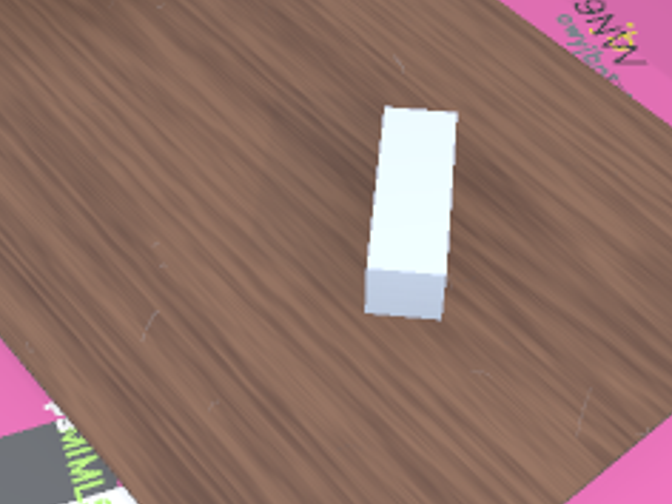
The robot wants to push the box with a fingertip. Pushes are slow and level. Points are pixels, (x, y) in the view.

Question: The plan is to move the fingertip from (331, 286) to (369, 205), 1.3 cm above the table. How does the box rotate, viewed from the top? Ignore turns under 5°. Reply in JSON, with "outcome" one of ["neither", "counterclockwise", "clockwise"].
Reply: {"outcome": "neither"}
